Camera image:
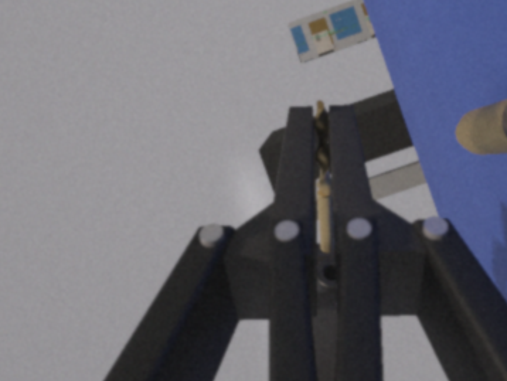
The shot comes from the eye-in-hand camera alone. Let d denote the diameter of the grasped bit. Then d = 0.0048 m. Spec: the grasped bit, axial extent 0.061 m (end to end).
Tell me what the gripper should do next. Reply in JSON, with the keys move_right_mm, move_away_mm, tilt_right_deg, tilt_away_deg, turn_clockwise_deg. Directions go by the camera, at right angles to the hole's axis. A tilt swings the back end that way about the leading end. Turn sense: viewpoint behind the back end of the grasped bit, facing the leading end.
{"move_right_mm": 1.2, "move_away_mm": -2.8, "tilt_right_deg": 0, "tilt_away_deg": 0, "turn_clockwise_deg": 0}
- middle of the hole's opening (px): [332, 271]
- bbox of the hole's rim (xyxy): [323, 263, 341, 279]
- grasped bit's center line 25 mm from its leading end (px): [325, 197]
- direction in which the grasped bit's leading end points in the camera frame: [0.05, 0.84, 0.55]
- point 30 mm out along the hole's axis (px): [329, 214]
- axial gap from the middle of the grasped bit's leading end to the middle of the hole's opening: 9.7 mm
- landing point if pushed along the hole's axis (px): [328, 264]
